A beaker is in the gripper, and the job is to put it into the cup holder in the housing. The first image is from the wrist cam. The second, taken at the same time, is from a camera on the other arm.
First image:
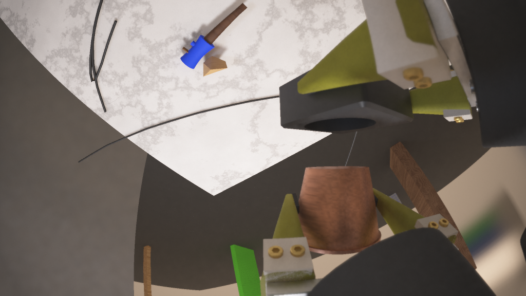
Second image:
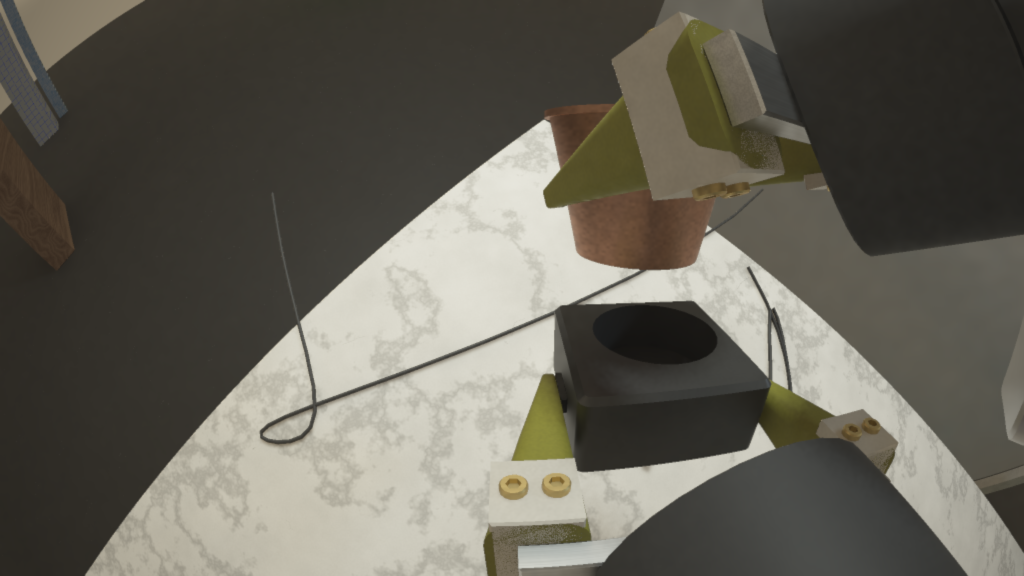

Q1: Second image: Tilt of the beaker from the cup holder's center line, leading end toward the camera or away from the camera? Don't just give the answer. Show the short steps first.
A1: Leading end at (636, 252)
10 mm back along its center line: (638, 221)
If it were straight, that would be at (638, 221)
The difference has a component of 0.2 px away from the camera
At about 0.64 px/mm, that's 0.2 / 0.64 = 0.3 mm
Its tail end leans asin(0.3 / 10) = 2° that way, so its leading end points toward the camera
Answer: toward
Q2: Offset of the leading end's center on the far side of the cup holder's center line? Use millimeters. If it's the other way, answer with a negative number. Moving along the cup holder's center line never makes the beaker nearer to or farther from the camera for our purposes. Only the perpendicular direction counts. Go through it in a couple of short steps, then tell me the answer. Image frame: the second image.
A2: The second image: leading end at (636, 252), cup holder at (655, 330)
The first image: leading end at (337, 167), cup holder at (340, 125)
Let g be the gap along the axis, d the offset away from the second image's camera, and s the offset to the right in the second image
s ≈ -8.9 mm
In the second image it looks 24.0 mm out along the axis: 0.9 g + 0.44 d + 0.02 s = 24.0
In the first image it looks -3.2 mm across the axis (right is positive): -0.95 d - 0.32 s = -3.2
Solving: g = 23.8 mm, d = 6.4 mm
Answer: 6.4
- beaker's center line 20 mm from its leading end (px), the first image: (336, 199)
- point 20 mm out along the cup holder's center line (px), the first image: (342, 160)
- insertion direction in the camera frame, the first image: [-0.02, -1.00, 0.07]
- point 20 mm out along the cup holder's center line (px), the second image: (662, 272)
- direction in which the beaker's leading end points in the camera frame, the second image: [0.01, 0.94, 0.34]
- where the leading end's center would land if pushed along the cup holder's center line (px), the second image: (630, 319)
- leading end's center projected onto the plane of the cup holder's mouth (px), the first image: (335, 128)
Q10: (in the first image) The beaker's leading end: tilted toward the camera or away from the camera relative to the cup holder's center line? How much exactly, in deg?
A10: toward, 1°
